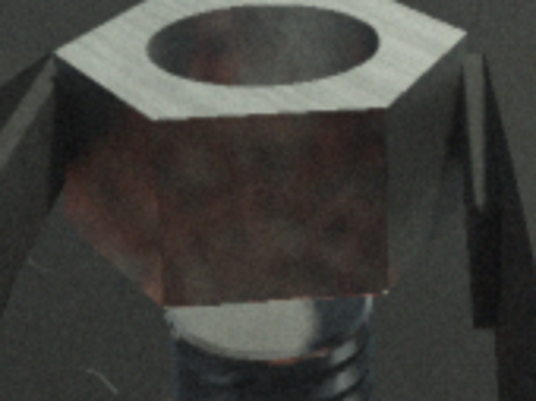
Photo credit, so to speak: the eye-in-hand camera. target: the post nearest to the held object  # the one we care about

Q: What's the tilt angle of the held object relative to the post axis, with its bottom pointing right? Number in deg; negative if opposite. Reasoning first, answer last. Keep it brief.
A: Bottom at (269, 213)
10 mm back along its center line: (266, 114)
If it were straight, that would be at (266, 114)
The difference has a component of 0.1 px right
At about 11.02 px/mm, that's 0.1 / 11.02 = 0.0 mm
Its top leans asin(0.0 / 10) = 0° that way
Final answer: 0
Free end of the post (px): (271, 297)
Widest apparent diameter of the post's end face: 191 px
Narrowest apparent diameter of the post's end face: 99 px
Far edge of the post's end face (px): (269, 251)
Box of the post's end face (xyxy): [175, 250, 366, 351]
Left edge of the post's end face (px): (175, 303)
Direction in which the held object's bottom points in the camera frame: [0.00, 0.96, 0.28]
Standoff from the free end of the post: 8.8 mm
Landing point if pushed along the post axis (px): (271, 297)
